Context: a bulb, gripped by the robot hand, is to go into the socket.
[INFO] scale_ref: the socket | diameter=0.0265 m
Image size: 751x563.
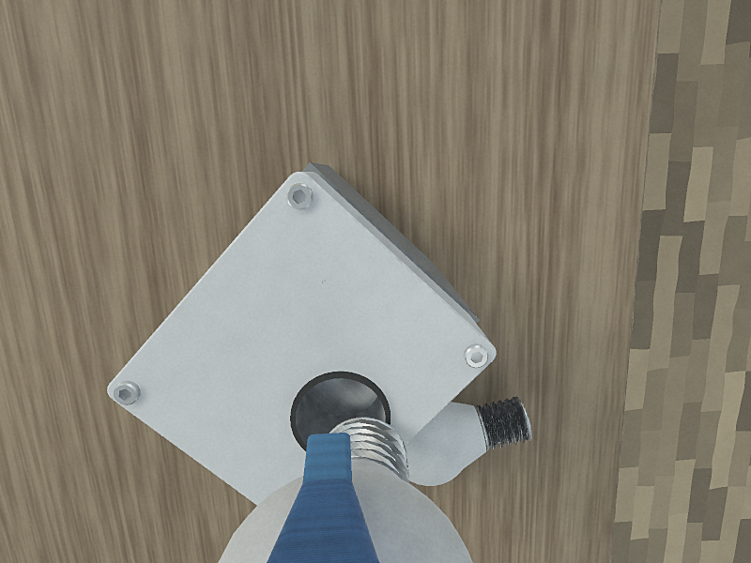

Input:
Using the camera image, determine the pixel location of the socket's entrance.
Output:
(340, 419)

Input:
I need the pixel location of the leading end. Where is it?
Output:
(364, 456)

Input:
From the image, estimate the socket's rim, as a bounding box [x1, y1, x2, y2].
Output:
[295, 378, 385, 459]

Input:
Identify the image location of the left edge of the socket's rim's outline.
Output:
(295, 419)

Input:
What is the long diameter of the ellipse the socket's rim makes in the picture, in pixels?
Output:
90 px

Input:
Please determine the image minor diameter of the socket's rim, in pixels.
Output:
80 px

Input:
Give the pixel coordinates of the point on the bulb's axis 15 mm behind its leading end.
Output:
(360, 484)

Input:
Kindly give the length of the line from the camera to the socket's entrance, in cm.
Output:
14.6 cm

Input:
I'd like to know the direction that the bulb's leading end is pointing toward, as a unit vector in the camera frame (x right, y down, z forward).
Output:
[0.04, -0.14, 0.99]

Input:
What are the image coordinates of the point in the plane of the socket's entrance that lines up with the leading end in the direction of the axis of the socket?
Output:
(363, 447)

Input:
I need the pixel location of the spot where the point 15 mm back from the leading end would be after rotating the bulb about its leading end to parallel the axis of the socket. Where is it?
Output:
(364, 489)

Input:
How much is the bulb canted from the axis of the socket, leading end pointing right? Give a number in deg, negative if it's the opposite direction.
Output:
+4

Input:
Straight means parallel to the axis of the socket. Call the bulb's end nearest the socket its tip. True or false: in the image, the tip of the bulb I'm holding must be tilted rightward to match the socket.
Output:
False

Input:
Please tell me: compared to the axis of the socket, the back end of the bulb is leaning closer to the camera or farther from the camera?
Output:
closer

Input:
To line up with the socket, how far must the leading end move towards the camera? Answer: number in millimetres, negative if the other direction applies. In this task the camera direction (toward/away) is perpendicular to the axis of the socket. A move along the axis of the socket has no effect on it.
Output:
+9.3

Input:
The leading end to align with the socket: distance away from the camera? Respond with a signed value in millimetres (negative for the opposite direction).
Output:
-9.3
